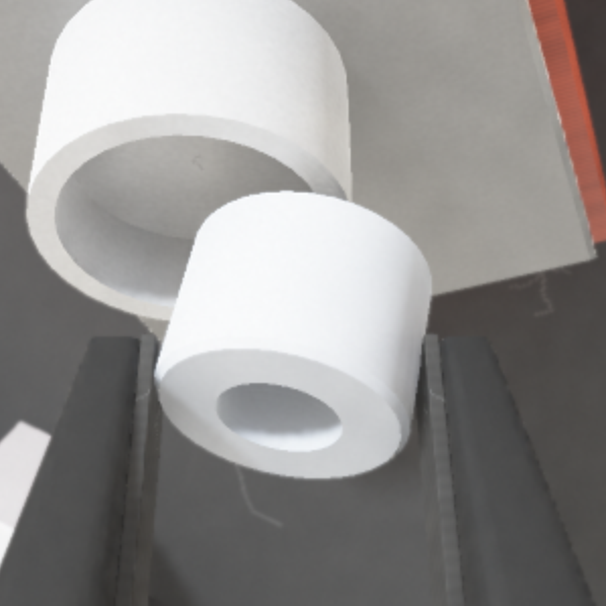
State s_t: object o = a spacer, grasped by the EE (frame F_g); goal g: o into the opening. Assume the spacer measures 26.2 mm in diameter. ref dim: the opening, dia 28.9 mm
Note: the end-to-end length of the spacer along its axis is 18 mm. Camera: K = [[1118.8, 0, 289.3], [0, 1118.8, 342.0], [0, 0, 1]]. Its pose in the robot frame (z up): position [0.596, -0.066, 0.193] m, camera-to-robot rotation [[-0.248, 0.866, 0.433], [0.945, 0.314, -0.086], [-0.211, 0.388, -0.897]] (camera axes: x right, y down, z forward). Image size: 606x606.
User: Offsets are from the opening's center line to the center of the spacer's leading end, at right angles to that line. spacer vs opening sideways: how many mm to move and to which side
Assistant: 13.1 mm, left
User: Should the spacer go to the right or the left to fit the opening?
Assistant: It should go to the left.
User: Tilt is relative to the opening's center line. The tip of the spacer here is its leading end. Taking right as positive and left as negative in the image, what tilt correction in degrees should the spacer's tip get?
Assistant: -11.0°
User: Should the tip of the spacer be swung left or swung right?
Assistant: It should be swung left.
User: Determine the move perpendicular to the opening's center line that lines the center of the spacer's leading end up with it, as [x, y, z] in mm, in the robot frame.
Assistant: [-0.2, -12.6, 4.9]
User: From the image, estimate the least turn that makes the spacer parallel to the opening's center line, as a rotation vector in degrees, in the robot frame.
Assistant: [-9, -1, 6]
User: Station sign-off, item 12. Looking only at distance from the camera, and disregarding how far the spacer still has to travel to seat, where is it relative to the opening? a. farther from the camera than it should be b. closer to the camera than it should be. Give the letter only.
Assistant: a
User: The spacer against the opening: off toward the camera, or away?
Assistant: away
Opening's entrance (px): (191, 230)
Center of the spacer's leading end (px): (311, 273)
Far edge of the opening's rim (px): (195, 308)
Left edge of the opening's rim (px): (55, 227)
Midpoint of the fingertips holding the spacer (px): (289, 361)
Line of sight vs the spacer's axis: 53.3°
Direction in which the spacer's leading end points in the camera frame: [0.19, -0.82, 0.54]
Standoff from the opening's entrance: 2.6 mm
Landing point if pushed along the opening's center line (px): (311, 254)
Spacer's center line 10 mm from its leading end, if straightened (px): (312, 350)
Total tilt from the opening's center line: 11.0°
